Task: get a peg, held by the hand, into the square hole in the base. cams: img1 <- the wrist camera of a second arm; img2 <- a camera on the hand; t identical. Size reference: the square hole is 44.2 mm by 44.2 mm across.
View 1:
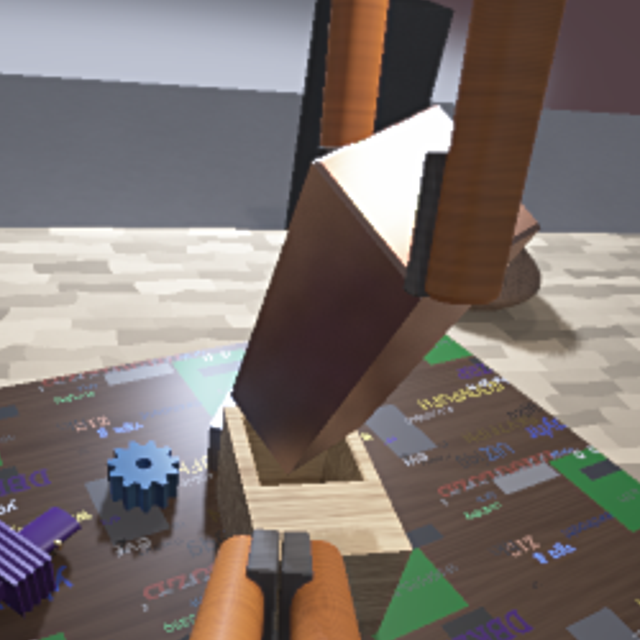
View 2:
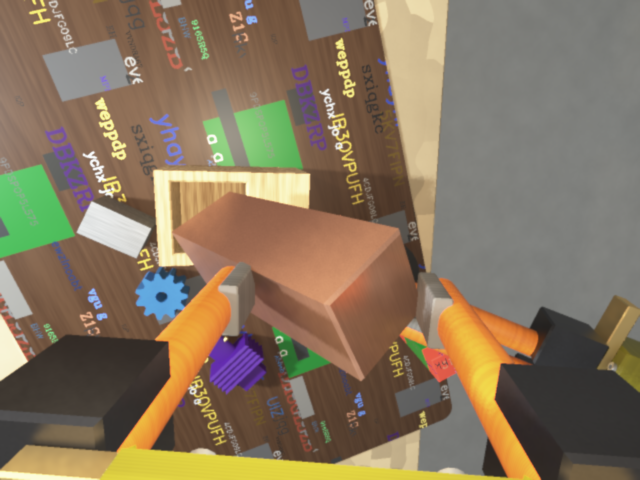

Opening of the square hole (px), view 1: x=301, y=446
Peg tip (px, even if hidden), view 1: x=295, y=412
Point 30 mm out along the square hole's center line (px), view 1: x=312, y=389
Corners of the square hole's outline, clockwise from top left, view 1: x=242, y=416, x=336, y=414, x=365, y=479, x=261, y=484
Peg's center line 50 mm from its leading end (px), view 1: x=334, y=350
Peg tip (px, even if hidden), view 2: x=217, y=238
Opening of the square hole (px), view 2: x=210, y=218
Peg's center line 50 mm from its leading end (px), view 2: x=267, y=259
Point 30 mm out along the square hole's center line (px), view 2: x=207, y=229
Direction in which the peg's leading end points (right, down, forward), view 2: [-0.66, -0.20, 0.73]
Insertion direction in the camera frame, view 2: [-0.21, -0.24, 0.95]
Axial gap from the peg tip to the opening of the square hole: 22.5 mm
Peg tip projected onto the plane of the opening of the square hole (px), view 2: x=218, y=229
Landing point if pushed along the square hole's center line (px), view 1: x=287, y=455
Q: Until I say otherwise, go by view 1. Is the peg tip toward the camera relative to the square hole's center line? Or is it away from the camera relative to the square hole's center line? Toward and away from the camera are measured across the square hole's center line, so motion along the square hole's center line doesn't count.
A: Toward
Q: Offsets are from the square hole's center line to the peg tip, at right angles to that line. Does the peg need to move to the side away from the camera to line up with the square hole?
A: Yes
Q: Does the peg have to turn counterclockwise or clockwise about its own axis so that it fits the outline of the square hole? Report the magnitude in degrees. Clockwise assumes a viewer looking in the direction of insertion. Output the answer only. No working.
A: Clockwise, 30 degrees
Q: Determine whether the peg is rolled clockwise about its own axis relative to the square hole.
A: No
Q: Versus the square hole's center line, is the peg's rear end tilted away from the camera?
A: No
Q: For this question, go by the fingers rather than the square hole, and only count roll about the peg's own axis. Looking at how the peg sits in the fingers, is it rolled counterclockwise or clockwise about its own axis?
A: Counterclockwise
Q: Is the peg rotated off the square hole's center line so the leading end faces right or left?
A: Left
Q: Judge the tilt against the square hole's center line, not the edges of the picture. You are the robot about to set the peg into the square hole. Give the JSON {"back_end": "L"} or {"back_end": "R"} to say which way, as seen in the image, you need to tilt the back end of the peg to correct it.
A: {"back_end": "L"}
